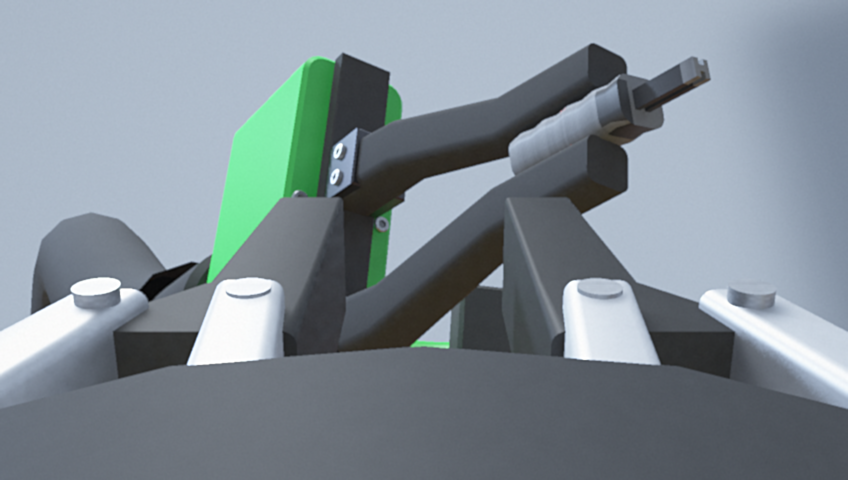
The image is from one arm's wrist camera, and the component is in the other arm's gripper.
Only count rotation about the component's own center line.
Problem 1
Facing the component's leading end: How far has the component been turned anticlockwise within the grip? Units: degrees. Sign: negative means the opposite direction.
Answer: 12
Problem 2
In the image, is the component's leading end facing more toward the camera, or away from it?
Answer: toward
